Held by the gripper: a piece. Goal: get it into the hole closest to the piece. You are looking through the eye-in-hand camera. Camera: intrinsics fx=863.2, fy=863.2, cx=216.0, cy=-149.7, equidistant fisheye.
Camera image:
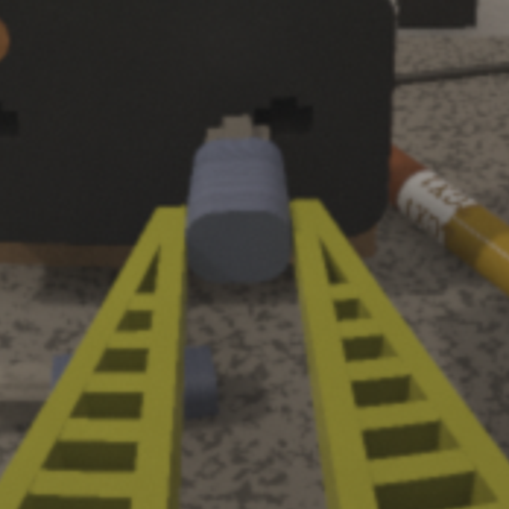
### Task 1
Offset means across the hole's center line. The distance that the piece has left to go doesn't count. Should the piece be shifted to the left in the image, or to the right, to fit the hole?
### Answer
It should be shifted to the right.

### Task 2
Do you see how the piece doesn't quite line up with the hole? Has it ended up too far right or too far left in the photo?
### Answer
It's ended up too far left.

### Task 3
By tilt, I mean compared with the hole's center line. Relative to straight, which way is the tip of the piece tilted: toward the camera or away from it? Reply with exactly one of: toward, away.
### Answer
away

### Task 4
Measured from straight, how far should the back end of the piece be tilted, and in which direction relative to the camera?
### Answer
8.8°, away from the camera

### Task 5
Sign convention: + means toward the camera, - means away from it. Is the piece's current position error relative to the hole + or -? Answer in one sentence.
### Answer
The error is +.

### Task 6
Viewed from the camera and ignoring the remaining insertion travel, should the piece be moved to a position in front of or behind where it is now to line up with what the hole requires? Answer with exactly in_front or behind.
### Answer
behind
